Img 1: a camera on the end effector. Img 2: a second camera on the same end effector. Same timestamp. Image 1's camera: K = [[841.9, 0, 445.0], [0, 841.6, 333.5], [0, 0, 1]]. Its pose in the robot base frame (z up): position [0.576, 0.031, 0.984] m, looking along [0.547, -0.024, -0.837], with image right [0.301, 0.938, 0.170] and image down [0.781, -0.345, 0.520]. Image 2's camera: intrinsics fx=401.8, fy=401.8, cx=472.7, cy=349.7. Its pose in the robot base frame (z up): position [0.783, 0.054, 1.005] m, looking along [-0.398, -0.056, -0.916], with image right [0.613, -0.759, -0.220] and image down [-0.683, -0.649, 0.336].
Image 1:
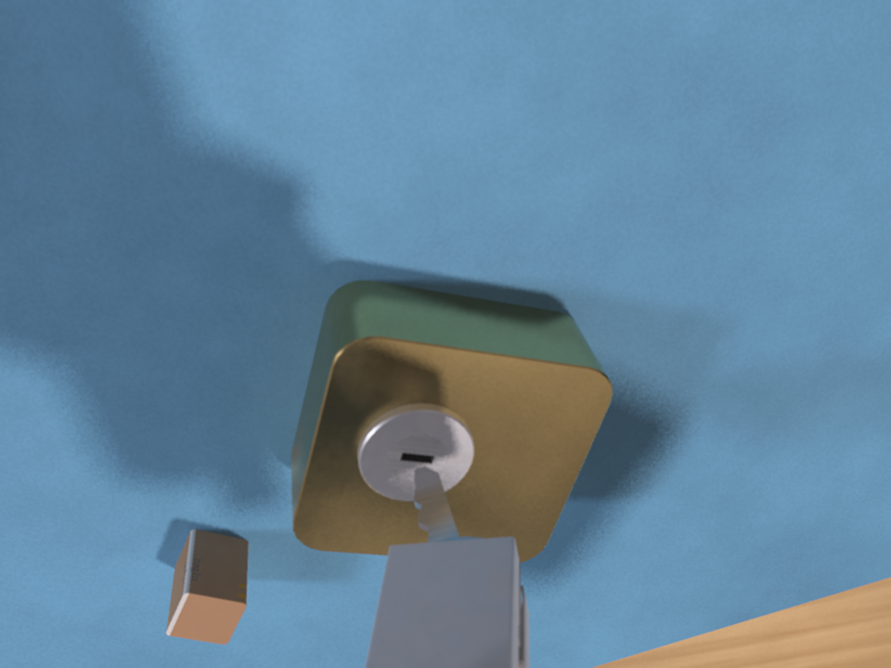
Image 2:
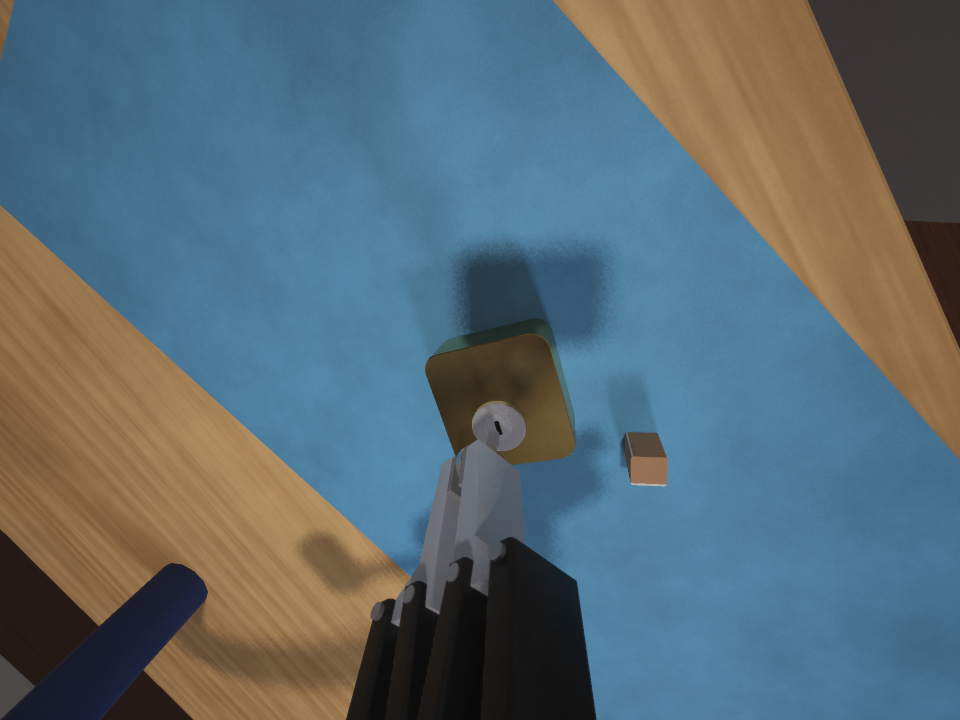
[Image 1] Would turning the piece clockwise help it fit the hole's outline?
Yes.

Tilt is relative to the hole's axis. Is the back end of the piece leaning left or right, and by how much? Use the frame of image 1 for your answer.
Right, 3°

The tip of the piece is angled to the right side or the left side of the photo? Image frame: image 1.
It is angled to the left side.

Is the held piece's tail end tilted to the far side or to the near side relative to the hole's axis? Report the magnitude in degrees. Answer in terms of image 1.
far side, 1 degree
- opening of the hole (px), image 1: [417, 458]
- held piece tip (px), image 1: [420, 470]
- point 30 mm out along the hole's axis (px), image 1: [440, 563]
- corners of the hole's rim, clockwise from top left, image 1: [402, 452], [434, 455], [432, 463], [399, 460]
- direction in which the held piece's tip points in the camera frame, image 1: [-0.22, -0.53, 0.82]
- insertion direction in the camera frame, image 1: [-0.17, -0.52, 0.84]
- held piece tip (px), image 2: [496, 432]
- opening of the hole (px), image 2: [498, 428]
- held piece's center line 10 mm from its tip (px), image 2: [492, 444]
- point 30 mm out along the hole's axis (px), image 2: [485, 467]
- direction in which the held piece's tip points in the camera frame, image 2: [0.23, -0.29, 0.93]
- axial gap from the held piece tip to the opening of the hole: 4.2 mm
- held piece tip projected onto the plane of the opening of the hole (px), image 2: [498, 427]
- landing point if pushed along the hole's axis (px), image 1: [417, 457]

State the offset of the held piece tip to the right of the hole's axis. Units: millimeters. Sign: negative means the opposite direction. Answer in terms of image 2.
-0.1

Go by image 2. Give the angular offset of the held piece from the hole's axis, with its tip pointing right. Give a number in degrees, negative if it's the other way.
1

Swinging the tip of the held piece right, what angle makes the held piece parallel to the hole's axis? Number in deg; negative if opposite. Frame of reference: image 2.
-1
